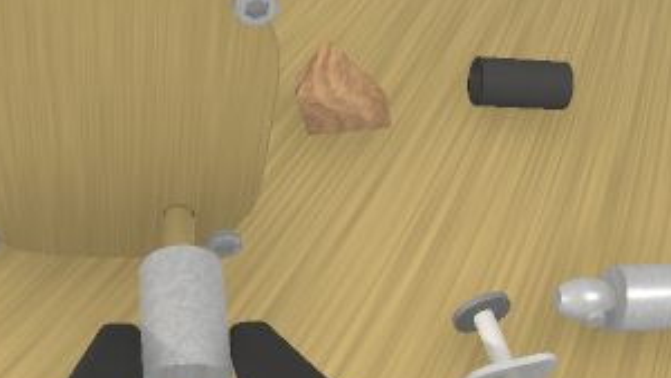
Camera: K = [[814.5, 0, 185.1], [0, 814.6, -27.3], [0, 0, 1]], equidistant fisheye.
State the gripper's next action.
It's lined up and straight, so slide it straight in.
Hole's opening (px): [178, 213]
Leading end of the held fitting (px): [177, 214]
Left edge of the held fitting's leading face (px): [166, 215]
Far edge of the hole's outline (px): [179, 223]
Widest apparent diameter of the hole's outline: 32 px
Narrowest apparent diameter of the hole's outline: 20 px
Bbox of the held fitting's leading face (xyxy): [166, 207, 189, 221]
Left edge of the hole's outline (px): [162, 214]
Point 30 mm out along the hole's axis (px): [186, 357]

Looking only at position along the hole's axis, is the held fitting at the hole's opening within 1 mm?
Yes
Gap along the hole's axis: 0.2 mm
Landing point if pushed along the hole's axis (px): [177, 213]
